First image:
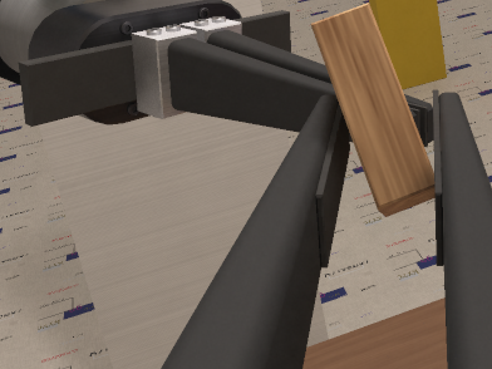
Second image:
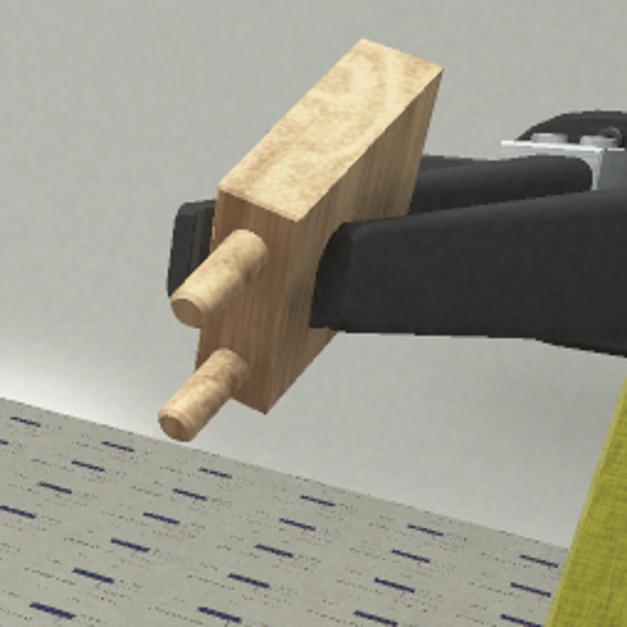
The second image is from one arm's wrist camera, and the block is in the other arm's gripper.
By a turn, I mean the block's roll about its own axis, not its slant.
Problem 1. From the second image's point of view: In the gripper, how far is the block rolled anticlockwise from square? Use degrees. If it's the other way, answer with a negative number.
-20
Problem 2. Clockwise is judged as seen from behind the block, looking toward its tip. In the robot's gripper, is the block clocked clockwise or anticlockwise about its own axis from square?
Anticlockwise
